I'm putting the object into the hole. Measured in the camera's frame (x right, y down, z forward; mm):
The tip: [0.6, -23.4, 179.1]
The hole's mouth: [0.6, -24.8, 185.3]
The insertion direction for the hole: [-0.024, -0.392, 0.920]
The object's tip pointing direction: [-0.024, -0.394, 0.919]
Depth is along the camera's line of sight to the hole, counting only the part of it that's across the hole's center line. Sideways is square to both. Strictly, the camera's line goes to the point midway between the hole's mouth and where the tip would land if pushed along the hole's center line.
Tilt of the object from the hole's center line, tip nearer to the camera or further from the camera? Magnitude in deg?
0°

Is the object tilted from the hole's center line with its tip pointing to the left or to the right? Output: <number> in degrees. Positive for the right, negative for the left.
0

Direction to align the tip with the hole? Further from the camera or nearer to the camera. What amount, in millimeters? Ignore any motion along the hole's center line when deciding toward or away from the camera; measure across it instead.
Further, 1 mm
